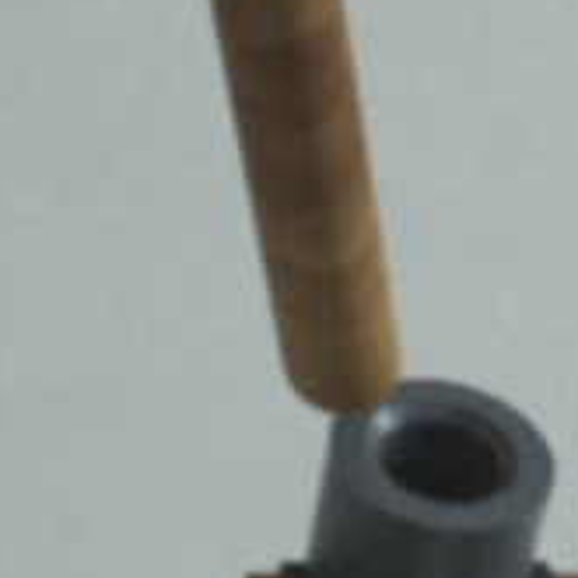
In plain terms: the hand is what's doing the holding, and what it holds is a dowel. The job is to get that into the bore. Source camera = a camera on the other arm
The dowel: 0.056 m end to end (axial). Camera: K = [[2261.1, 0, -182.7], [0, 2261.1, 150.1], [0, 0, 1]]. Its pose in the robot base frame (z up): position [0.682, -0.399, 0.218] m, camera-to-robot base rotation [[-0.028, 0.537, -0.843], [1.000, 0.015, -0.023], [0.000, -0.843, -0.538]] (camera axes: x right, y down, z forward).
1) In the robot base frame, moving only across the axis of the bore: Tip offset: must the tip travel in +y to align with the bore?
yes
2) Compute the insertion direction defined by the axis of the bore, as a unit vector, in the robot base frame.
[-0.05, -0.01, -1.00]
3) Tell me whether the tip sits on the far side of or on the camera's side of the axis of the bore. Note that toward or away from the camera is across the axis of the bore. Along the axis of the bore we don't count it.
far side
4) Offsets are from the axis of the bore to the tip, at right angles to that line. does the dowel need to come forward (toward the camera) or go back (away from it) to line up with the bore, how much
forward, 1.6 mm
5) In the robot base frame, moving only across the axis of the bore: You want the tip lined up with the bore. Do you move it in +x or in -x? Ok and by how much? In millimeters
3.3 mm +x
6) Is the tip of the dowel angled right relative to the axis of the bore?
yes
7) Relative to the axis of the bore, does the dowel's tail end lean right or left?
left
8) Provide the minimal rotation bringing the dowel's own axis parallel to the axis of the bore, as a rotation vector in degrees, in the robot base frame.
[-16, 1, 1]
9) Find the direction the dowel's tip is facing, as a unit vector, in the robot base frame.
[-0.03, 0.26, -0.97]
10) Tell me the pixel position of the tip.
(348, 399)
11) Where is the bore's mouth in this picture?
(441, 451)
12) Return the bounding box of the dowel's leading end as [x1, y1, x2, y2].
[322, 382, 375, 417]
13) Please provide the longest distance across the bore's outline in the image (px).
129
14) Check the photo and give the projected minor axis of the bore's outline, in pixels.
81
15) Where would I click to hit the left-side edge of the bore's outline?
(379, 436)
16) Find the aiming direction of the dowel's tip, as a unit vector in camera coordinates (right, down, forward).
[0.26, 0.80, 0.54]
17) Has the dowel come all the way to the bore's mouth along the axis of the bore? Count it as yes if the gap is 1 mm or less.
yes
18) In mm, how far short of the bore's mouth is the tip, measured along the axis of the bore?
0.8 mm
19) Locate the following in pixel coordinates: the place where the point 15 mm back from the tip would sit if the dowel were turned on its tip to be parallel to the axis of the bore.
(388, 198)
